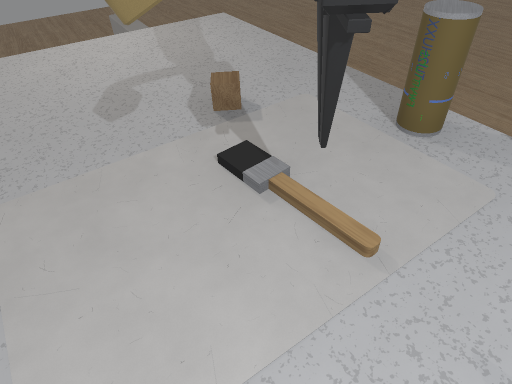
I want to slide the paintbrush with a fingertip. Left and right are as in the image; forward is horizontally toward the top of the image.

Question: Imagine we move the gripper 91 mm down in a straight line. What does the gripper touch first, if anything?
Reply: The paintbrush
